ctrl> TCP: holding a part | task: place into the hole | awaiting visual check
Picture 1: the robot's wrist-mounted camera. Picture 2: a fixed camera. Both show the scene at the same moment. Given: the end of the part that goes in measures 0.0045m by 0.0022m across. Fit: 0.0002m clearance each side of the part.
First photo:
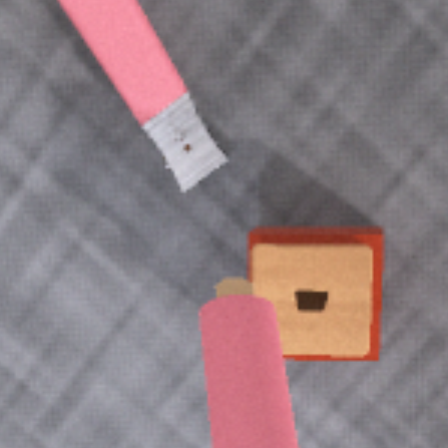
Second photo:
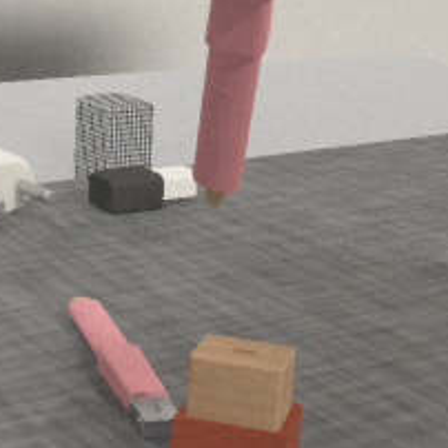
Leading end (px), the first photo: (233, 281)
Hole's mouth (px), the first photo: (310, 300)
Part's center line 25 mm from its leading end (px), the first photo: (251, 420)
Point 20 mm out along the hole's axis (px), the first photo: (303, 305)
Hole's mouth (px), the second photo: (243, 350)
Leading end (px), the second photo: (213, 204)
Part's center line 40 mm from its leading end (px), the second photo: (237, 35)
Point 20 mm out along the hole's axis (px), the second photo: (251, 244)
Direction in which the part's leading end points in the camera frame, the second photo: [-0.02, 0.75, 0.66]
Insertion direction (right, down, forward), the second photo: [-0.06, 0.99, 0.11]
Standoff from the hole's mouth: 26 mm
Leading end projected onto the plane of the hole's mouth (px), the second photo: (203, 339)
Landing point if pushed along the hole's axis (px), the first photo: (253, 279)
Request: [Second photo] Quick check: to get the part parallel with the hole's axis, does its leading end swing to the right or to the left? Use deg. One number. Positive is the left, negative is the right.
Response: -3
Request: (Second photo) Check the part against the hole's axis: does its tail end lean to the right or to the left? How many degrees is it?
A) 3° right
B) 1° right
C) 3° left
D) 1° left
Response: A
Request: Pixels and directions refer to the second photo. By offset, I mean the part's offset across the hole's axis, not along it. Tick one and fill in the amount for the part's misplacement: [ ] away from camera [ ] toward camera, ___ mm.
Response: Away from camera, 4 mm
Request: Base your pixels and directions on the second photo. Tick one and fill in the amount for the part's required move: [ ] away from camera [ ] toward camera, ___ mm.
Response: Toward camera, 4 mm
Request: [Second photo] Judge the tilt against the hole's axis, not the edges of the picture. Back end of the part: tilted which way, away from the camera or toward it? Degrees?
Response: Toward the camera, 35°
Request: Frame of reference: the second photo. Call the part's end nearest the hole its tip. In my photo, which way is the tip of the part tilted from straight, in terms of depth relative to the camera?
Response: Away from the camera
